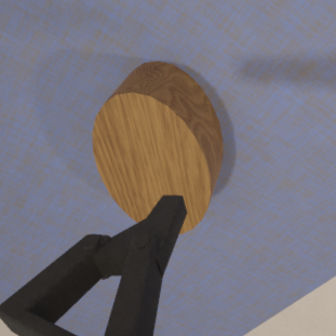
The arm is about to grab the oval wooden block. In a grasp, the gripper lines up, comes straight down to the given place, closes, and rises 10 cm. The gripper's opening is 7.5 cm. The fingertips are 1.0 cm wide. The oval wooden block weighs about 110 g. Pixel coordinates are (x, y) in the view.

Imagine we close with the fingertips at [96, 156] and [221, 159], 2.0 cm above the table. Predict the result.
It's held firmly, and lifts cleanly.
